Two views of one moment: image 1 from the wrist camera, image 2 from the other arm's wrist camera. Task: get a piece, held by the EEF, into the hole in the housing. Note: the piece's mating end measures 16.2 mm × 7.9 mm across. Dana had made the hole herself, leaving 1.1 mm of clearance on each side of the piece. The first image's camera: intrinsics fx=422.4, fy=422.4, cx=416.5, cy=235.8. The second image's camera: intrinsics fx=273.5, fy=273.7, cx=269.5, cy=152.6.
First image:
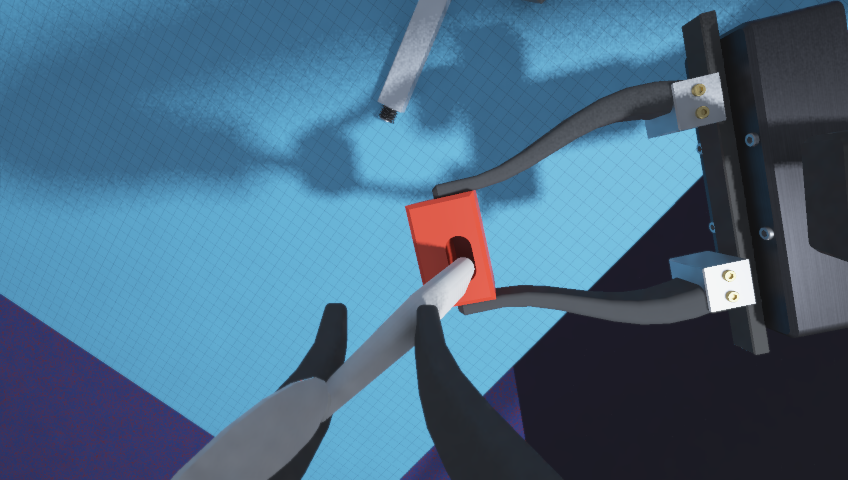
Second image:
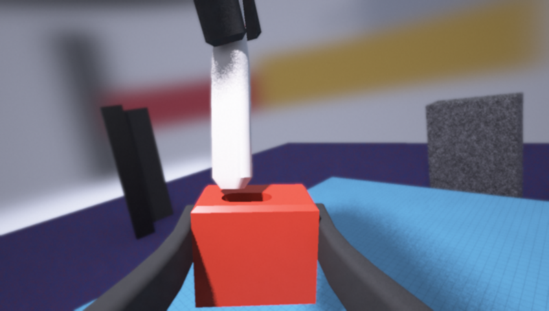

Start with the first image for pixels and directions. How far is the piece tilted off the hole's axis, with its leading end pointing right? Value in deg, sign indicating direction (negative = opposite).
13.7
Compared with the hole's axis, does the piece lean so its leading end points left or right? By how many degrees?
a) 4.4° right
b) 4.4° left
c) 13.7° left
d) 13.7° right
d
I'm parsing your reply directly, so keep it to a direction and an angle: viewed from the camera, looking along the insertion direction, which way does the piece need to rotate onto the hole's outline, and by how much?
counterclockwise 34.6°
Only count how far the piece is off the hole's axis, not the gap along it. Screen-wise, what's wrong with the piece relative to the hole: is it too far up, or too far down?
It's too far down on the screen.
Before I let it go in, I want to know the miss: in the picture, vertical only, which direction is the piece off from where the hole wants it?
Down
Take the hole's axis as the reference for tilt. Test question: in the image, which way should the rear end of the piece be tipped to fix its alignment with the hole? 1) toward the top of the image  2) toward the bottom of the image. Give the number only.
1
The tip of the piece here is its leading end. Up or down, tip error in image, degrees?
Up 4.1°
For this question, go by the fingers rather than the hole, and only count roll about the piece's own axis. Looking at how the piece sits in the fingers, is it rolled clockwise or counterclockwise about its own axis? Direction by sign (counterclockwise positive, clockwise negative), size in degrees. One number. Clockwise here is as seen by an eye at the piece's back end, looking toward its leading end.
-17.4
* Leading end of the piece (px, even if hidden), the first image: (462, 274)
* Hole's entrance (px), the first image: (460, 259)
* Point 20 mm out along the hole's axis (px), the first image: (457, 270)
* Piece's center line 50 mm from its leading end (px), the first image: (408, 325)
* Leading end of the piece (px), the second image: (232, 188)
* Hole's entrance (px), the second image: (246, 197)
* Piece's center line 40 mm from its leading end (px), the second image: (230, 80)
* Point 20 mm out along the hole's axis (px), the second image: (246, 142)
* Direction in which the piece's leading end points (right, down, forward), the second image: [0.03, 1.00, -0.07]
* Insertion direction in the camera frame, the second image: [-0.01, 0.98, 0.18]
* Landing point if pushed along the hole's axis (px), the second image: (232, 197)
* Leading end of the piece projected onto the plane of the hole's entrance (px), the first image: (463, 272)
